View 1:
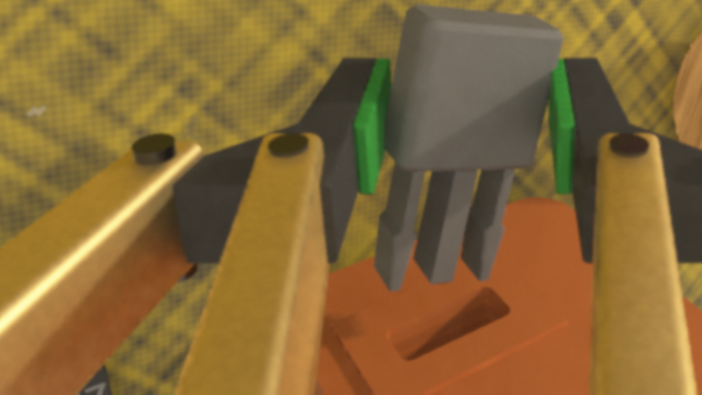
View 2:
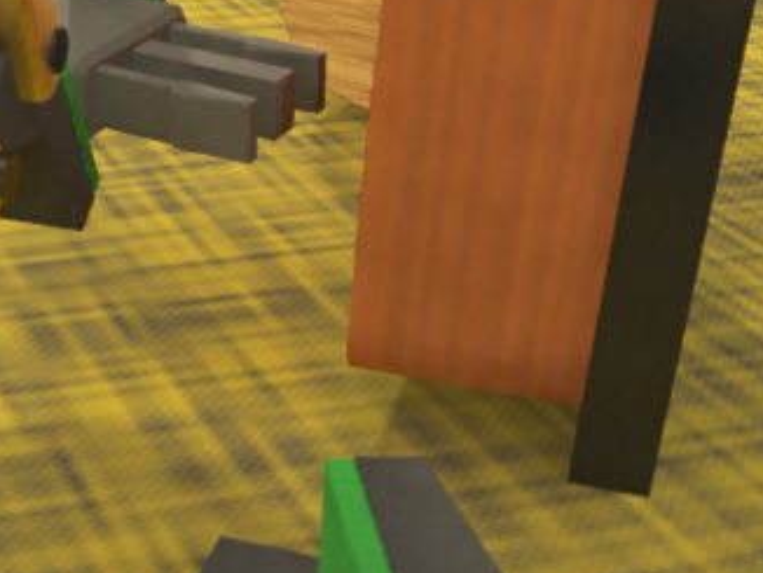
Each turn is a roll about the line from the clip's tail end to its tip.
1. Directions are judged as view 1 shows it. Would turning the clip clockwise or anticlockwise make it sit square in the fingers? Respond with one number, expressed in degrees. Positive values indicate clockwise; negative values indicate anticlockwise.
29

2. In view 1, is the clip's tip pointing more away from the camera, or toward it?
away
